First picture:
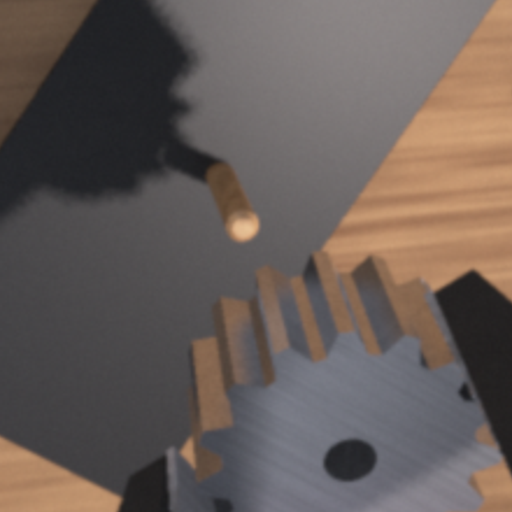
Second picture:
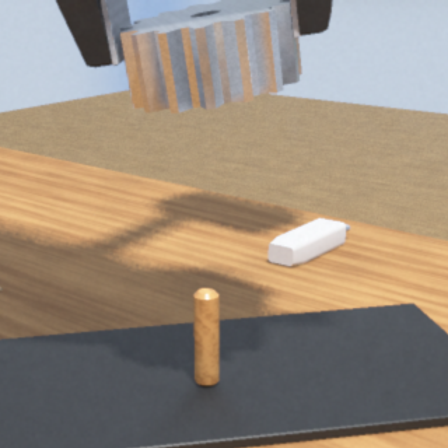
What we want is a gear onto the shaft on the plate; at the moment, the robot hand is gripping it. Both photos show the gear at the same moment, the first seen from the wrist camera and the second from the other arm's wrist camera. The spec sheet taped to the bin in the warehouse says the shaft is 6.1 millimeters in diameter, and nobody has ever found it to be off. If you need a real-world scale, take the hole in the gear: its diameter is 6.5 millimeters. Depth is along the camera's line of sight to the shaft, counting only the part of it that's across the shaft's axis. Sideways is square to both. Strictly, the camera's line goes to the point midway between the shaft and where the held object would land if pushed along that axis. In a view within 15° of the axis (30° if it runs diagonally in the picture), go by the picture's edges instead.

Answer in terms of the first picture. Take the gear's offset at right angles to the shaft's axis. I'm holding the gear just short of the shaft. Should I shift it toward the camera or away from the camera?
I should shift it away from the camera.
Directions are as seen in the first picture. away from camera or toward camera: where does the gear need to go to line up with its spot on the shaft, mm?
away from camera, 1 mm
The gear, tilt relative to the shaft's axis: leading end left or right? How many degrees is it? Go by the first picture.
7° right
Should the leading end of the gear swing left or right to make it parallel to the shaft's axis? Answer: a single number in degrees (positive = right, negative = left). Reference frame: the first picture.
-7
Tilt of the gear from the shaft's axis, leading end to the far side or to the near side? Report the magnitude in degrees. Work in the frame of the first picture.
6° to the near side
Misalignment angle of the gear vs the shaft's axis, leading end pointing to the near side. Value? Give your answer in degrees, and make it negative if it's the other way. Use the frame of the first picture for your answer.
6
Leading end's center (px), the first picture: (323, 368)
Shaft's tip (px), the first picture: (243, 228)
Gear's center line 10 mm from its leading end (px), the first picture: (340, 426)
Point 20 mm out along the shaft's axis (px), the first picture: (267, 284)
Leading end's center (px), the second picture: (216, 89)
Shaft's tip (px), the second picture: (206, 290)
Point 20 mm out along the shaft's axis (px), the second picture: (205, 208)
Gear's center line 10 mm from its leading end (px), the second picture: (209, 40)
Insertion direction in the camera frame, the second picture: [0.03, 0.88, 0.47]
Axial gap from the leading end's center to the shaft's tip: 4.6 cm
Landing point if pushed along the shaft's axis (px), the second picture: (216, 290)
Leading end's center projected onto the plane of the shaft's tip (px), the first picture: (252, 217)
